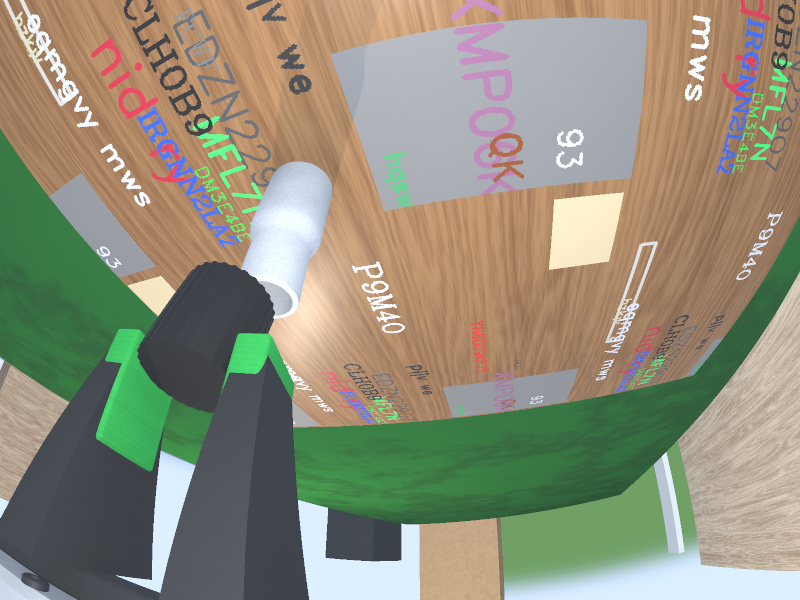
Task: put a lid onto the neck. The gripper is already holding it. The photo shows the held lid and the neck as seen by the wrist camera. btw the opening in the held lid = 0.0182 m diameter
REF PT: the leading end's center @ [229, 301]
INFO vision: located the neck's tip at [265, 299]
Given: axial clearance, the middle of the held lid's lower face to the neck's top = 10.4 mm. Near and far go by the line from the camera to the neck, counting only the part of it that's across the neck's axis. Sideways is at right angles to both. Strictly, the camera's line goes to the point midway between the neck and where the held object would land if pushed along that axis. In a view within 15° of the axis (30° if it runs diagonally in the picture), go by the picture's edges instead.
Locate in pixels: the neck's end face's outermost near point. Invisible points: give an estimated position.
[273, 279]

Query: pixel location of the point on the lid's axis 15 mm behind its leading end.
[200, 352]

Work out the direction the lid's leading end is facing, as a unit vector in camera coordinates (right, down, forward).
[0.07, -0.65, 0.76]

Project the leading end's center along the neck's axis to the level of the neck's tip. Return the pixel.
[241, 267]

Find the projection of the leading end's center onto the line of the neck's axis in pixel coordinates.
[256, 332]

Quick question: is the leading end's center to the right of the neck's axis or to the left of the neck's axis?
left

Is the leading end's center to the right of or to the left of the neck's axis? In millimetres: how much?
8 mm left

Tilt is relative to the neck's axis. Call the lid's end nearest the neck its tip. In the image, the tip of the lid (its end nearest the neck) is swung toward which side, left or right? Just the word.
right

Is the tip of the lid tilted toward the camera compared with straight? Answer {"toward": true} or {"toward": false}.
{"toward": false}

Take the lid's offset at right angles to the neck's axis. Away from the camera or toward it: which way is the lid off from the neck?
toward

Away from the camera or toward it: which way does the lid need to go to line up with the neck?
away

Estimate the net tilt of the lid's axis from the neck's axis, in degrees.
11
